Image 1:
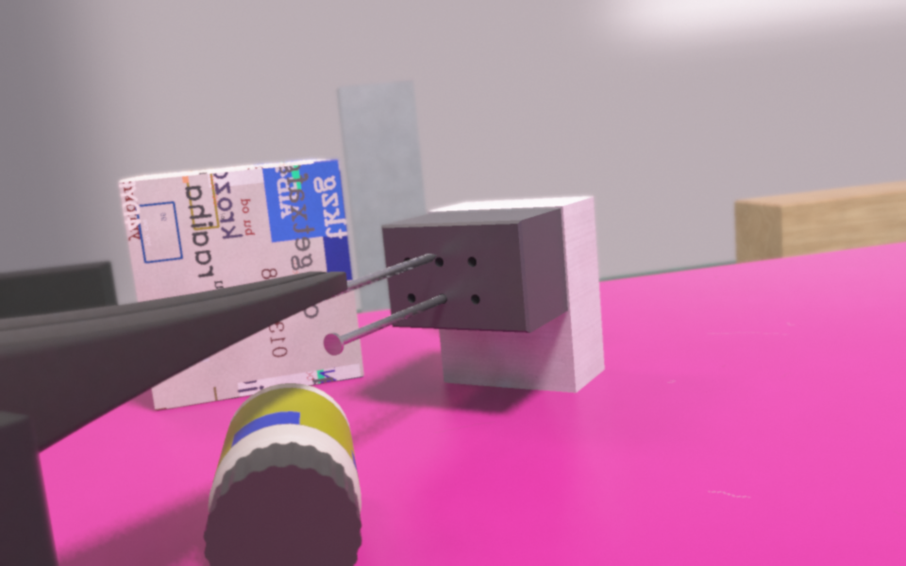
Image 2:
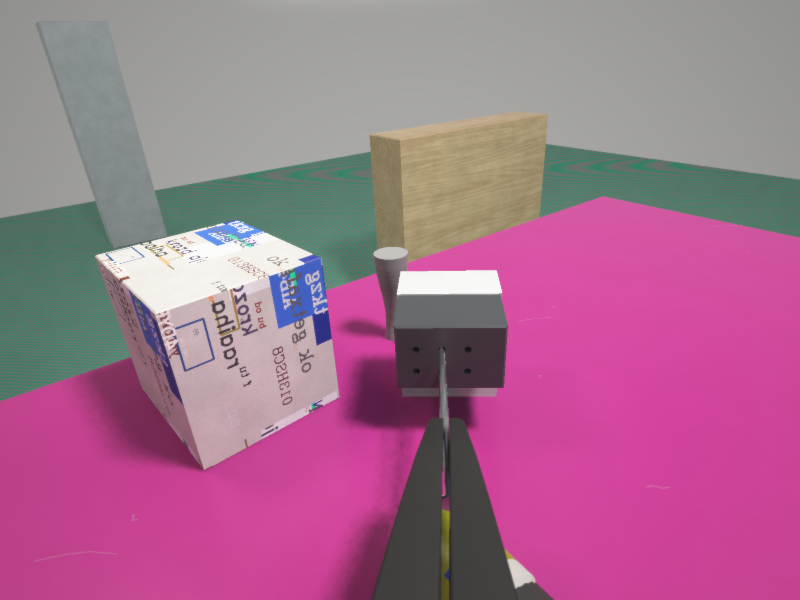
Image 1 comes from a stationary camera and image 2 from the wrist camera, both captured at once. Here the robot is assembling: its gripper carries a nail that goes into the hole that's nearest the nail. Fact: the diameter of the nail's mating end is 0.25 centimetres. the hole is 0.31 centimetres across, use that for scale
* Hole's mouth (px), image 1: (439, 262)
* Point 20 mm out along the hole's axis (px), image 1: (402, 274)
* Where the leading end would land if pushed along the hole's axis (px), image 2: (441, 345)
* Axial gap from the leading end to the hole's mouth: 1.1 mm
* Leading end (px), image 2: (441, 346)
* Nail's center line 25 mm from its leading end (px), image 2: (443, 382)
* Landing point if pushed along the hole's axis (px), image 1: (438, 254)
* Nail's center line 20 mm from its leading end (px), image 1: (400, 268)
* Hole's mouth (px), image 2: (441, 349)
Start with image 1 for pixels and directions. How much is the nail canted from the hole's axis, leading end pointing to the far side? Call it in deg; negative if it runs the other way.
1
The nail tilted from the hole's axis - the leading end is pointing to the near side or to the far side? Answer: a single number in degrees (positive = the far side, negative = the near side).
1
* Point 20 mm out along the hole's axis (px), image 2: (442, 377)
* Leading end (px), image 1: (436, 255)
